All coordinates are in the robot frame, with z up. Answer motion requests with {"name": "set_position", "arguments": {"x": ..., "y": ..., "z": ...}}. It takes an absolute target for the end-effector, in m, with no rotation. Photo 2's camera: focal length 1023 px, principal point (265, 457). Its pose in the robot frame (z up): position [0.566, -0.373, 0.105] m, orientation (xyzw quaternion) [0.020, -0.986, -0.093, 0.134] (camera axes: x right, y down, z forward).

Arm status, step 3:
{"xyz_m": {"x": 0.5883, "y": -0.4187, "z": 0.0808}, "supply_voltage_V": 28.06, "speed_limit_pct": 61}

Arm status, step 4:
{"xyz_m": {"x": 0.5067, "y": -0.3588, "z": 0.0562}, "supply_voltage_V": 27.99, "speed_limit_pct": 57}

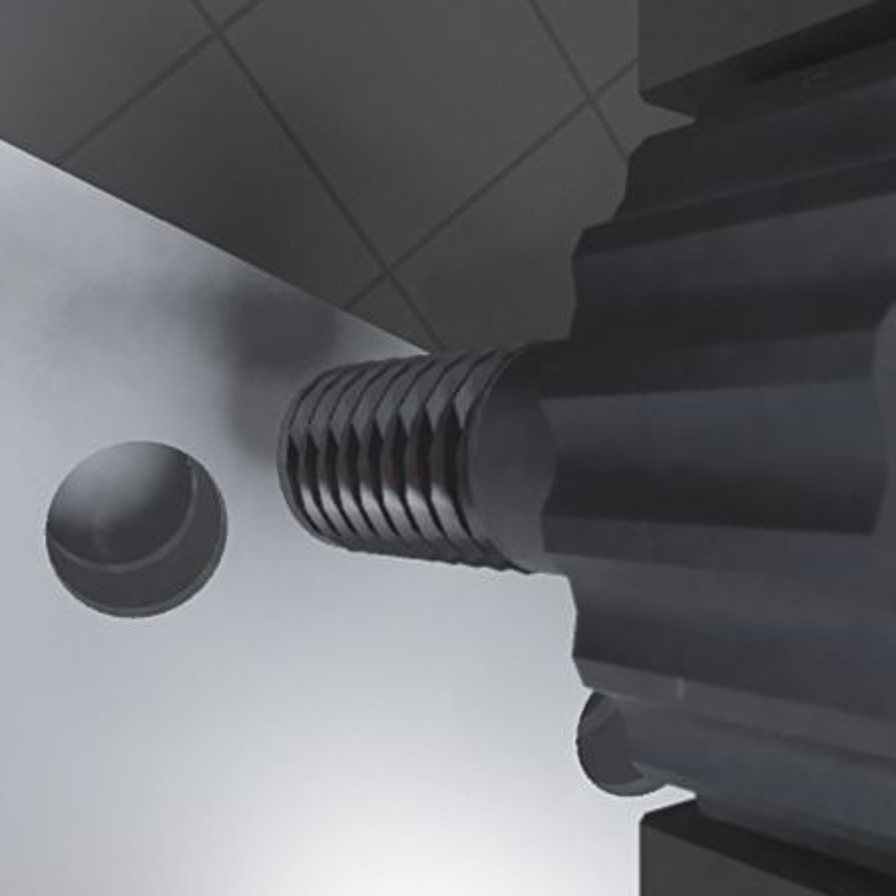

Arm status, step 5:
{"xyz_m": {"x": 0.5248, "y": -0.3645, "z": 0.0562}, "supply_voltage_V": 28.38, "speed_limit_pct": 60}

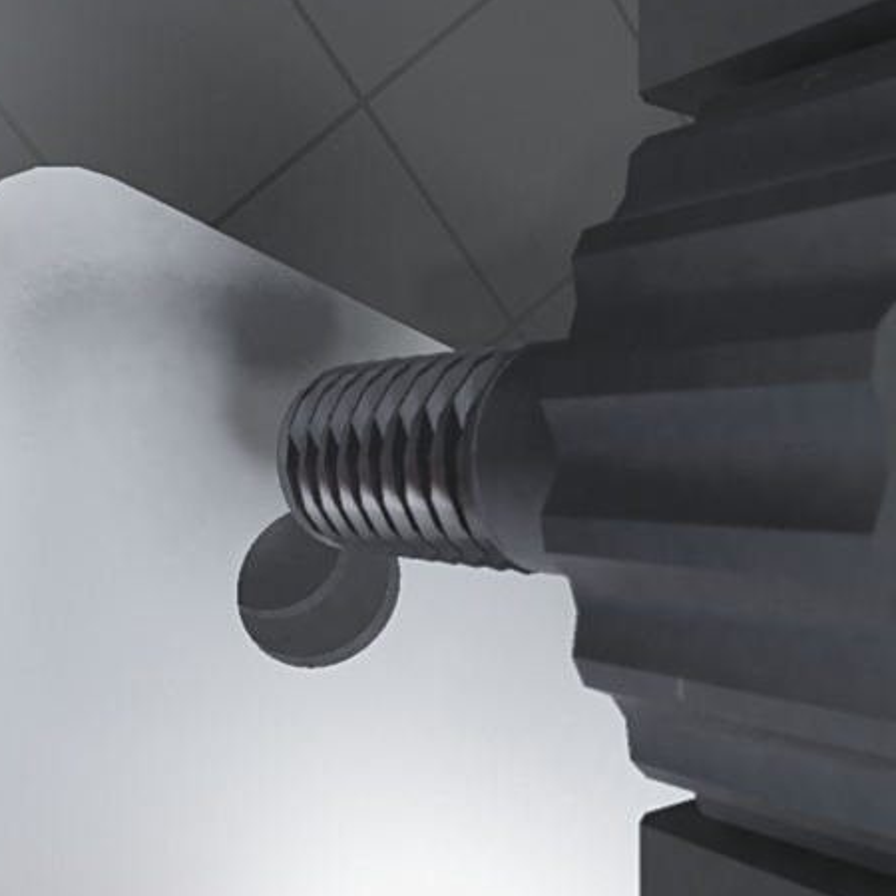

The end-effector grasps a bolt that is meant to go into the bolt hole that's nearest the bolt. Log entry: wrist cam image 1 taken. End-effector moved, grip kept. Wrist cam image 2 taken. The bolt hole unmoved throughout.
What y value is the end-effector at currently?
-0.3645 m
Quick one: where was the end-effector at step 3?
{"x": 0.5883, "y": -0.4187, "z": 0.0808}
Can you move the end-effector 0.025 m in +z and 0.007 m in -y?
{"name": "set_position", "arguments": {"x": 0.5248, "y": -0.3715, "z": 0.0812}}
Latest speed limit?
60%
